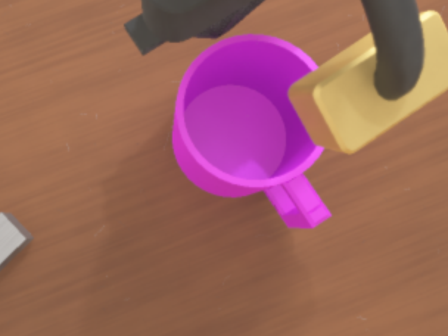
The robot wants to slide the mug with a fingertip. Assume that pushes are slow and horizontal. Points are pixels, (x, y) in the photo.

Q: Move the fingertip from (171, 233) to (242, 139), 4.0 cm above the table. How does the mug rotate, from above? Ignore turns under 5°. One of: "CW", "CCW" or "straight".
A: straight
